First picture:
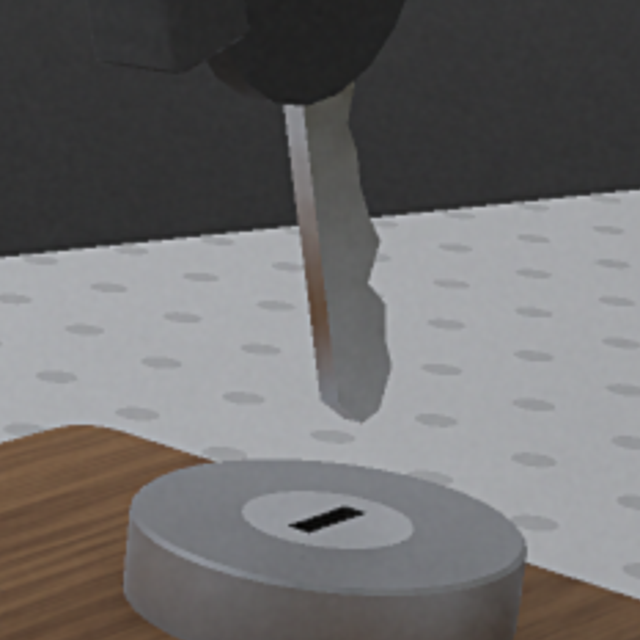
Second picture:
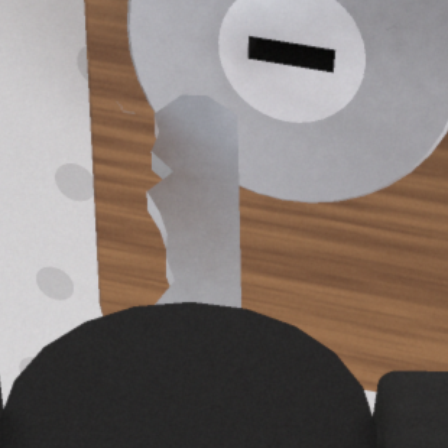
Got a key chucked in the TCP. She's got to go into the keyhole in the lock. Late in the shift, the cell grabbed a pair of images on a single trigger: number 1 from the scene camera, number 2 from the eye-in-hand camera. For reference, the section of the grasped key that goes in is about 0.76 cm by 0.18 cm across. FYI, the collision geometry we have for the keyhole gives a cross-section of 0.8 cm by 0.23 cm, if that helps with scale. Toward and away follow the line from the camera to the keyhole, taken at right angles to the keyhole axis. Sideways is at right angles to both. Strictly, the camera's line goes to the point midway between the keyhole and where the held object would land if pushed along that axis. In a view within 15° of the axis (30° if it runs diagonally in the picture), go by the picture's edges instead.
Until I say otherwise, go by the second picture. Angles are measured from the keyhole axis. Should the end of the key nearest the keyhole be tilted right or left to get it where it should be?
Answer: right

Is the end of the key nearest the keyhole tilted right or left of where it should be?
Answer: left

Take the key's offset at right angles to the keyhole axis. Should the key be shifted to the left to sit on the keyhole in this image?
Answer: No

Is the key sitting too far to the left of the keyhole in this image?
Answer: Yes

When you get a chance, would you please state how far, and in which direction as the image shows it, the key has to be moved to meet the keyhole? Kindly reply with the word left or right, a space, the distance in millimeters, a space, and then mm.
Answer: right 5 mm

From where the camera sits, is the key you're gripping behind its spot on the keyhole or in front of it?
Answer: Behind

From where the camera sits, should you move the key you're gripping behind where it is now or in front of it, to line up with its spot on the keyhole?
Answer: In front

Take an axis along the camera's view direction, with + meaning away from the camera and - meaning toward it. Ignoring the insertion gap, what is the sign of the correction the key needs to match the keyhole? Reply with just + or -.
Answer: -
